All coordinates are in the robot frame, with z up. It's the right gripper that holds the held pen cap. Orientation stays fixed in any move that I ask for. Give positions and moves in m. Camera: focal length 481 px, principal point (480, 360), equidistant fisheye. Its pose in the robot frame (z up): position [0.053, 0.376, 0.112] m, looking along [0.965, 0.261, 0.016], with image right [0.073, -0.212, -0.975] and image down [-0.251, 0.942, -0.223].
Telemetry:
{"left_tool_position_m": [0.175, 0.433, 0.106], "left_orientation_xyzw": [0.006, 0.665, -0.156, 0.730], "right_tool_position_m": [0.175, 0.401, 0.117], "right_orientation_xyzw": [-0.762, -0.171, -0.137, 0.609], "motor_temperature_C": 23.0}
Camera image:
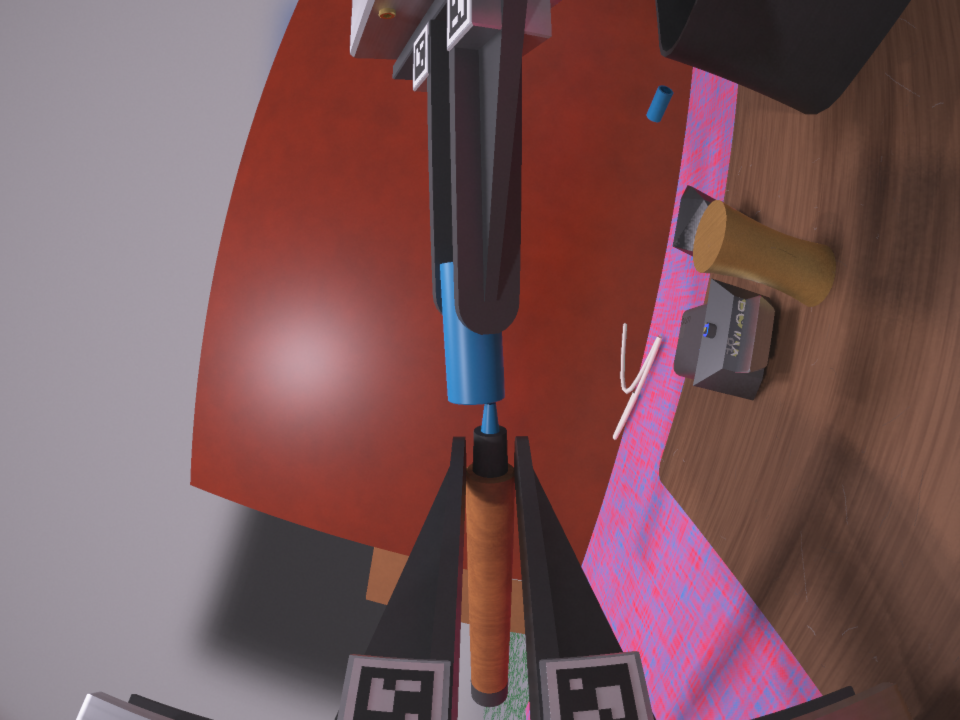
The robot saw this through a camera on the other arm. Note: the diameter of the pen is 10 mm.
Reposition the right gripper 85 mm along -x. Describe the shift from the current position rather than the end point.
[-0.085, 0.000, 0.000]
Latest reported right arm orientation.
[-0.762, -0.171, -0.137, 0.609]
